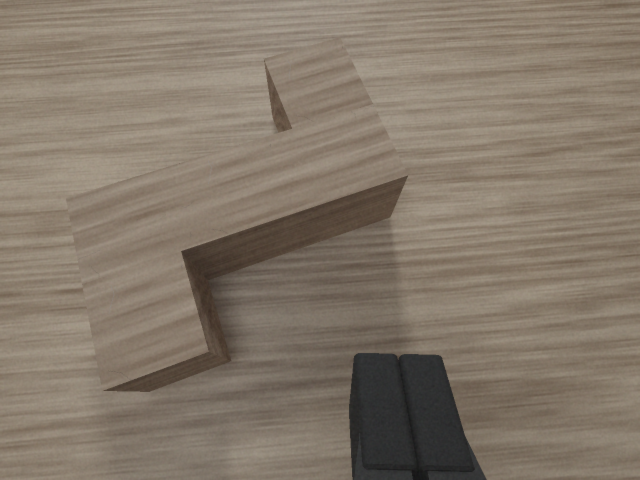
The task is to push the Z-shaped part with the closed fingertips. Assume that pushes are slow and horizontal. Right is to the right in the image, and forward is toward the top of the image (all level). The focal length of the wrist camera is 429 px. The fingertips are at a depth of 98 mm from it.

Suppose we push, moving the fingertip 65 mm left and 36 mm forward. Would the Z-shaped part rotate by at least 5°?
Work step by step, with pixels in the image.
The push goes from (392, 384) to (133, 234).
In the image, it goes mostly left.
The center of mass is at (247, 208). Projected to the push's height, it's at (245, 201).
The push's line passes below the center of mass.
Pushing left, below the center of mass, turns it clockwise.
Answer: Yes

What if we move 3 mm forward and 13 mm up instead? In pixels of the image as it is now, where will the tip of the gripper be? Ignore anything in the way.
(403, 369)
